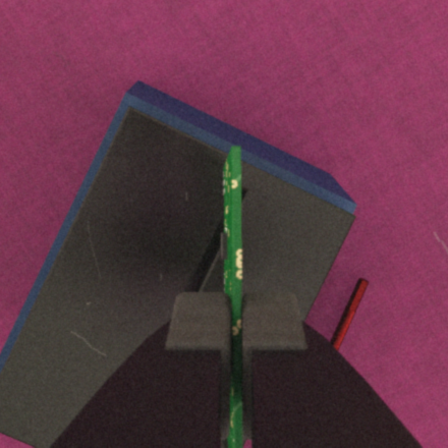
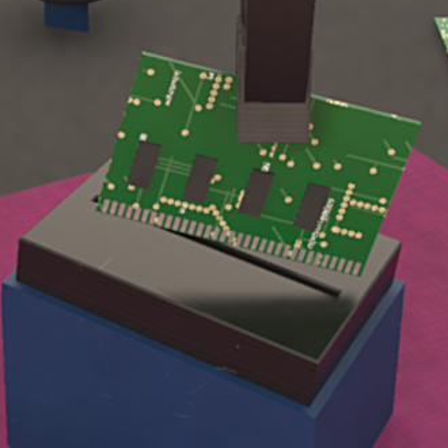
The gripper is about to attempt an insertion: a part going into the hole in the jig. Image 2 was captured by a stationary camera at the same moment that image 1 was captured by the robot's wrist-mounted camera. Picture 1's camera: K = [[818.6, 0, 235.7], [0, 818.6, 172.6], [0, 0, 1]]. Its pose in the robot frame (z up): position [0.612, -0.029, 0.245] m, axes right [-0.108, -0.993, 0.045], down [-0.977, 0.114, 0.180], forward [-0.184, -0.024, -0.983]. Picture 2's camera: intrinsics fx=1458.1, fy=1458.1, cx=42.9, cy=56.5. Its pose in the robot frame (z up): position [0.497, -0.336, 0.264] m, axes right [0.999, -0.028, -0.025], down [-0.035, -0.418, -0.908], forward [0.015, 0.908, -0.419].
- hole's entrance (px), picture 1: x=178, y=320
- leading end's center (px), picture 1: x=227, y=316
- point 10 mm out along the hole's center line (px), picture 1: x=179, y=332
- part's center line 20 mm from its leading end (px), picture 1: x=231, y=326
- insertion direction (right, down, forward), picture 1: [-0.10, -0.08, 0.99]
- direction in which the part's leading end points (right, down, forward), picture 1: [-0.05, 0.08, 1.00]
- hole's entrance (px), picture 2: x=211, y=243
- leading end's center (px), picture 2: x=228, y=242
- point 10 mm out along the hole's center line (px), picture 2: x=216, y=211
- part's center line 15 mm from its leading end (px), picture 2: x=245, y=192
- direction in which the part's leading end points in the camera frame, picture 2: [-0.23, 0.87, 0.43]
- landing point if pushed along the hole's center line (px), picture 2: x=223, y=270
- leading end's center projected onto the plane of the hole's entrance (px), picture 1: x=224, y=307
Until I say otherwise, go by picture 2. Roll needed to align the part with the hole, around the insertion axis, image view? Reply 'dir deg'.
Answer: cw 25.8
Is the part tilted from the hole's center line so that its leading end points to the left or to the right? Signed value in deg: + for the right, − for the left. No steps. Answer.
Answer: -8.5
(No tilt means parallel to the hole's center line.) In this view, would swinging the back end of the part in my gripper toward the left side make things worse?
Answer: No
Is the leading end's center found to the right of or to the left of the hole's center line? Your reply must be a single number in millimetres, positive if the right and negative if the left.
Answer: 4
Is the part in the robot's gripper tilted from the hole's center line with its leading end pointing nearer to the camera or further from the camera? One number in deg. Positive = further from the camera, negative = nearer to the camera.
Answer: -3.7
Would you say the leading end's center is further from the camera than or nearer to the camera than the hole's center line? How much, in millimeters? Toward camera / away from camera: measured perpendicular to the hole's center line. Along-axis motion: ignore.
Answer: nearer, 11 mm
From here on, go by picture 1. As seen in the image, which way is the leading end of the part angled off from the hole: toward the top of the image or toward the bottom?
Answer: bottom
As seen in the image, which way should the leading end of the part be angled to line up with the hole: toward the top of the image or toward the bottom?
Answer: top
